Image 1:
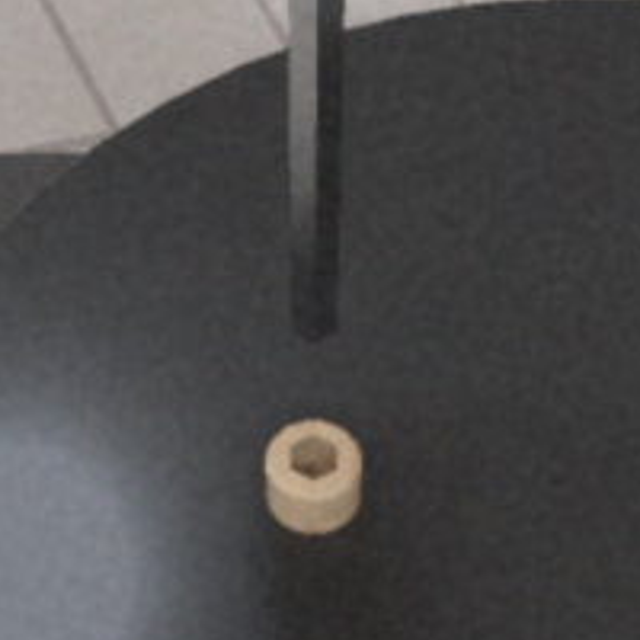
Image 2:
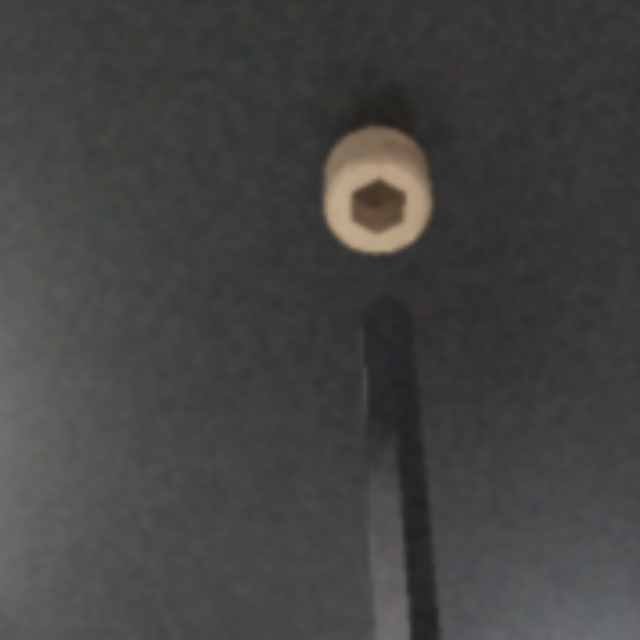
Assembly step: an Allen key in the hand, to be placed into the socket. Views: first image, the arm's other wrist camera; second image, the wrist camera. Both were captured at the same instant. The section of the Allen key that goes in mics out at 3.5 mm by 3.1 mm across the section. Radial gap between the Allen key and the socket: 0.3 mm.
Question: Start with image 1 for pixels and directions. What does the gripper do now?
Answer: It's lined up and straight, so slide it straight in.
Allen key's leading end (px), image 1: (314, 324)
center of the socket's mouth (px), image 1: (313, 457)
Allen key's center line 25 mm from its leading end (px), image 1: (316, 62)
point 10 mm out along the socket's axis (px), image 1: (314, 381)
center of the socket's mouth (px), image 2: (378, 206)
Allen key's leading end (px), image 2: (385, 319)
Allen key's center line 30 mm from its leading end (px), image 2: (404, 602)
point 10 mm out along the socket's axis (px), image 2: (382, 271)
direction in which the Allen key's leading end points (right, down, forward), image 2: [0.01, -0.55, 0.83]
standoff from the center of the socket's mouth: 16.7 mm
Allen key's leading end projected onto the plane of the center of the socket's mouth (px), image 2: (378, 206)
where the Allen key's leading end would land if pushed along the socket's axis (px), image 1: (313, 456)
